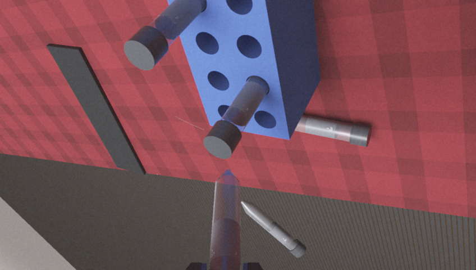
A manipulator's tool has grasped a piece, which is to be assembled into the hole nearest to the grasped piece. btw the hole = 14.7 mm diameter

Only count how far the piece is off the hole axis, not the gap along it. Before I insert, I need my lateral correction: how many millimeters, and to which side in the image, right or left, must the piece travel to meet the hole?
2.9 mm, right
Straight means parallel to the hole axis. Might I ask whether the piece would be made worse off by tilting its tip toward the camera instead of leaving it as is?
No
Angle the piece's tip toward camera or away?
toward
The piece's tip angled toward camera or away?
away
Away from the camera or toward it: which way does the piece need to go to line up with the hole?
toward
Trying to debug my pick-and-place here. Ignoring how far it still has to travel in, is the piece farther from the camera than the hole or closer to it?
Farther
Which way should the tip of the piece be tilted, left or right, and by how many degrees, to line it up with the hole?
Right, 17 degrees
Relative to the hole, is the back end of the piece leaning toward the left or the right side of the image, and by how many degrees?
Toward the right side, 17 degrees
